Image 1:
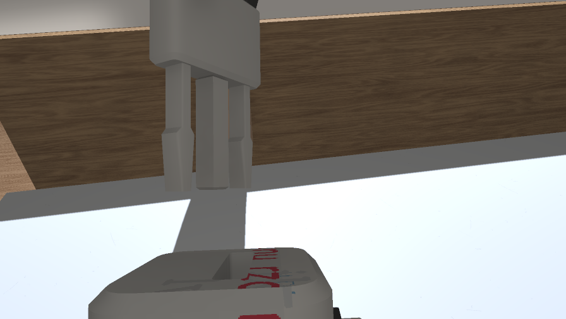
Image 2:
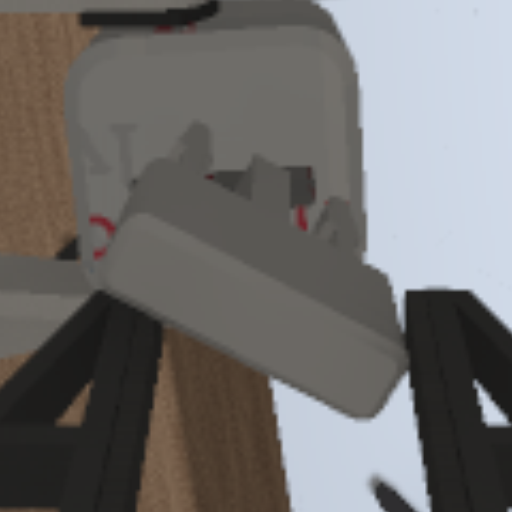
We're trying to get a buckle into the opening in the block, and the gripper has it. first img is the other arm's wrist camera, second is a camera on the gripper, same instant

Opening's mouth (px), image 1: (236, 263)
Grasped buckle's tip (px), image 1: (212, 189)
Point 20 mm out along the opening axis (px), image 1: (234, 155)
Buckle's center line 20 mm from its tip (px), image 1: (212, 91)
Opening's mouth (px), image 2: (223, 192)
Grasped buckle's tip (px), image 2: (262, 179)
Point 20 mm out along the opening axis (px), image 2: (219, 242)
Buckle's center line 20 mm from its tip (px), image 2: (259, 236)
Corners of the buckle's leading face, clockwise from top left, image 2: (194, 119), (349, 203), (329, 237), (174, 154)
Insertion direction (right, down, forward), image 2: [-0.03, -0.23, 0.97]
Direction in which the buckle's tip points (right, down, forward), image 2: [0.00, -0.25, 0.97]
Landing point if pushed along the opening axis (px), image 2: (261, 149)
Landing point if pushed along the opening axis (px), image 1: (213, 258)

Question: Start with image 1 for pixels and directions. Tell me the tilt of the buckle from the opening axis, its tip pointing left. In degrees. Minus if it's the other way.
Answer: 1

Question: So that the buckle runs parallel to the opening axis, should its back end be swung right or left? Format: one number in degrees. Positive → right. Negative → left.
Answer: -1

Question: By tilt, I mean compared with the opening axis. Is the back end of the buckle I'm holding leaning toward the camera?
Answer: Yes.

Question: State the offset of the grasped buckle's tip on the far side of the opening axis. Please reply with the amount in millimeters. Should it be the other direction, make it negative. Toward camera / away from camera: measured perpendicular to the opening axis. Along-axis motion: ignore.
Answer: 6

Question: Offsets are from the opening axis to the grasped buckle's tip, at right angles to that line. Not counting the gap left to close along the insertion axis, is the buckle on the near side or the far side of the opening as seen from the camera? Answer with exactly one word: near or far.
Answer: far

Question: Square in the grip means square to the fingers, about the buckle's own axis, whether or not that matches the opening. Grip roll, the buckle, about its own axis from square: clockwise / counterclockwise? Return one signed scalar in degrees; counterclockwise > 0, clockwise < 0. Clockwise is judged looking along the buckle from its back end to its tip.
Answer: -29

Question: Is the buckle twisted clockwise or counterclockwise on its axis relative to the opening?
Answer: Clockwise

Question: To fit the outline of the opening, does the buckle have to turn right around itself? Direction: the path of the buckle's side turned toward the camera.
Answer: Yes

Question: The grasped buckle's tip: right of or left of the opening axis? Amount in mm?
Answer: 4 mm left

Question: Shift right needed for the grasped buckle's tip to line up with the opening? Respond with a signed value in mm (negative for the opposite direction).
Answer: 4

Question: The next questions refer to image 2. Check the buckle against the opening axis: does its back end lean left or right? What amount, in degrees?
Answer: 1° left
